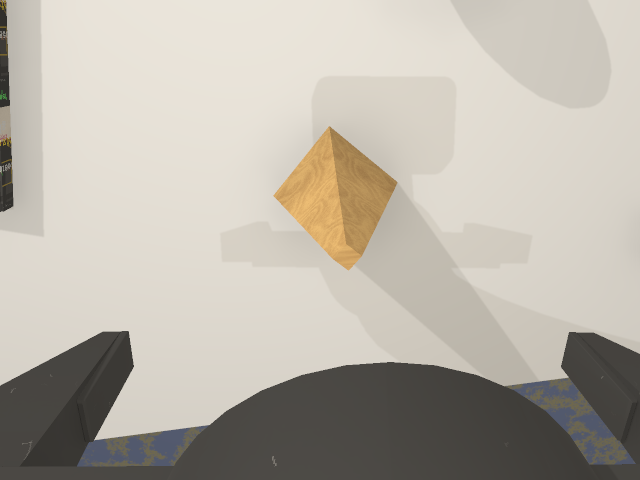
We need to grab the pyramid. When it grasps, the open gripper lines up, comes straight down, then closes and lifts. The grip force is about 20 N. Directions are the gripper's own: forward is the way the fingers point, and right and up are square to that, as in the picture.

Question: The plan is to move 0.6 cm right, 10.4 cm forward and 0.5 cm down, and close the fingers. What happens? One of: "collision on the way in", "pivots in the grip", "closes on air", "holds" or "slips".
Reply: slips

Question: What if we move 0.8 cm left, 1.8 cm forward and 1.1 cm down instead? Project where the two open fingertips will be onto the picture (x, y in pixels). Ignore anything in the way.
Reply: [130, 344] and [498, 345]

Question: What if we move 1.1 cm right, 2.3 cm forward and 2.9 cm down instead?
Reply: [208, 386] and [546, 386]
